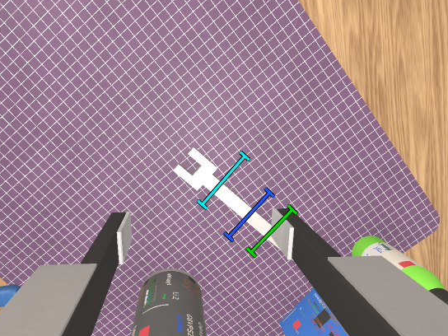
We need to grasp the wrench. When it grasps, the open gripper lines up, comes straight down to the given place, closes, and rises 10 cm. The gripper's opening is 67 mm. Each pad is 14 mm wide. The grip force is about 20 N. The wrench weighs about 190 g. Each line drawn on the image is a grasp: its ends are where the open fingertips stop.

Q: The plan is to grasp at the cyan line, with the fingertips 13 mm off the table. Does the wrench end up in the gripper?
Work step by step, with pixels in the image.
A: Open fingertips: [202, 204] and [244, 156]
Way in: clear.
Between the pads: nothing. They close 4 mm short of it.
Answer: No.
